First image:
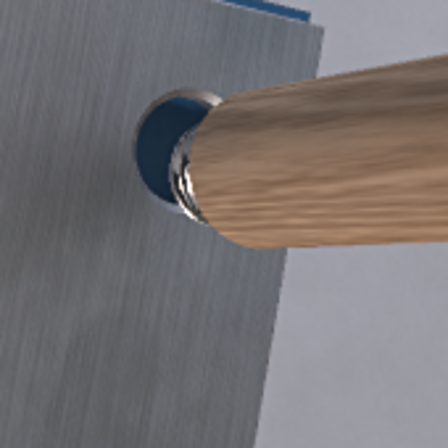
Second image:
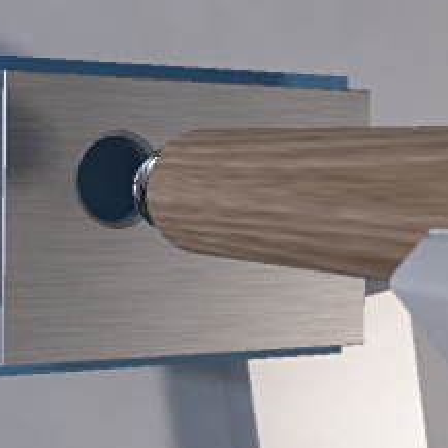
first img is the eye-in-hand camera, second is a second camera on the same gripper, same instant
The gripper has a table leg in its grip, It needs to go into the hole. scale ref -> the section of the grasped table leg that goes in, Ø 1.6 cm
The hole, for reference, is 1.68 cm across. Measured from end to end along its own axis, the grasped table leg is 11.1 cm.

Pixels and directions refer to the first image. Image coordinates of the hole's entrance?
(189, 151)
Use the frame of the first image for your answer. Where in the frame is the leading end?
(218, 173)
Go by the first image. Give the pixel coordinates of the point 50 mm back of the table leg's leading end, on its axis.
(420, 151)
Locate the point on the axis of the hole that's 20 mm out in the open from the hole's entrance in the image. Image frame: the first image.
(250, 153)
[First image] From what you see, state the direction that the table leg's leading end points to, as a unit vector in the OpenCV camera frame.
[-0.36, 0.08, 0.93]
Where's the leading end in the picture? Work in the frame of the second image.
(171, 189)
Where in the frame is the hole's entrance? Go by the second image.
(119, 179)
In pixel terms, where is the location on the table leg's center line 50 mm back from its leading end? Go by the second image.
(322, 199)
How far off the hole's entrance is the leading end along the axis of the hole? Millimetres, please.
14.7 mm
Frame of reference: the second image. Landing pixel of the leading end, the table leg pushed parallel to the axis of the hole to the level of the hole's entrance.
(134, 188)
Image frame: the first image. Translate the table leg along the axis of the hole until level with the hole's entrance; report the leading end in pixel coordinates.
(175, 170)
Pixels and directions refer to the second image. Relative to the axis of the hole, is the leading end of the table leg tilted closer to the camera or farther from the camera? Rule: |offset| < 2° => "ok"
farther
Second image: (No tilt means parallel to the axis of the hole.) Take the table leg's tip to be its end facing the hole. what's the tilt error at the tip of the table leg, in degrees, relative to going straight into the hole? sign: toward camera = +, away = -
-5°
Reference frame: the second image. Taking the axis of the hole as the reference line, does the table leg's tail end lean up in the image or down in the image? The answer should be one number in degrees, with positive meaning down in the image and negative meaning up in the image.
1
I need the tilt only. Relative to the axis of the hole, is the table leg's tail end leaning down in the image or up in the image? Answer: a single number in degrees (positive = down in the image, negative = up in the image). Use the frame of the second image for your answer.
1
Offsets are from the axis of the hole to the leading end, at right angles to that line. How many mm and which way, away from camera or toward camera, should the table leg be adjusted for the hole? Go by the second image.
3.3 mm toward the camera.
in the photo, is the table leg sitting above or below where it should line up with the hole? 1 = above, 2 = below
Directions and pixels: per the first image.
2
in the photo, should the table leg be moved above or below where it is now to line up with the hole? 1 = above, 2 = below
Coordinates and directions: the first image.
1
